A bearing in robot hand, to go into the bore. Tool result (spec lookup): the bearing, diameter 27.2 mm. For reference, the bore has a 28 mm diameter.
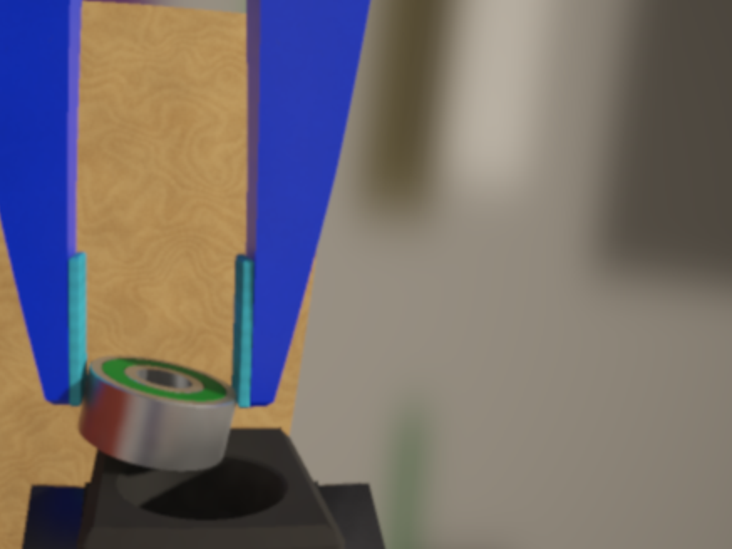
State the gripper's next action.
Swing the bearing's back end 11° to the left, pivoting on its leading end. Shift the bearing 9.2 mm to the right and 11.4 mm nearer to the camera. Then push it straight in.
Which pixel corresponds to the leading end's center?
(150, 438)
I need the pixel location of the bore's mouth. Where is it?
(202, 482)
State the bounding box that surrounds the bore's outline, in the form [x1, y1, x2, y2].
[119, 452, 285, 518]
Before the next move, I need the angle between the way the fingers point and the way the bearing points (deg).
11°
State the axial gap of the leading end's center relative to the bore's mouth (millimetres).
3.6 mm
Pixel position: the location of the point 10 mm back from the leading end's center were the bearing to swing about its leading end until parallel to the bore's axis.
(151, 386)
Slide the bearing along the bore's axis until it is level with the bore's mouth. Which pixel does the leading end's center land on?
(150, 456)
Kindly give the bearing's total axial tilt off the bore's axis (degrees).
11°
